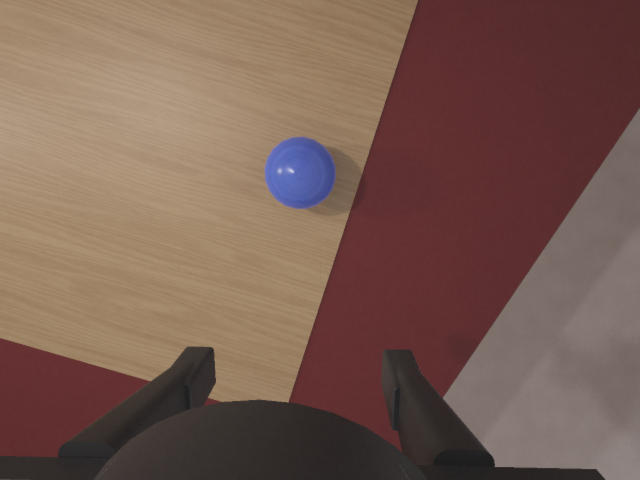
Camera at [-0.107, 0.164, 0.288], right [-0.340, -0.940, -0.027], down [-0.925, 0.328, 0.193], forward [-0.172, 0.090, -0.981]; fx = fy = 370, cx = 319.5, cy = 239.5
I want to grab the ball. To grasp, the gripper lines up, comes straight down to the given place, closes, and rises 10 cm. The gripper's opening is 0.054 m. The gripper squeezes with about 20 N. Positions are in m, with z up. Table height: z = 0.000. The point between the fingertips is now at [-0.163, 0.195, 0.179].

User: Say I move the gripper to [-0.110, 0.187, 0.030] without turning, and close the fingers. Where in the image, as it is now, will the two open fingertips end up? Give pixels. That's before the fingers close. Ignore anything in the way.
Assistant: [261, 183] and [338, 183]

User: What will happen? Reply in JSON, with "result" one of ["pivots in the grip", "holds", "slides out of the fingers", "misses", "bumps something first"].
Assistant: {"result": "holds"}
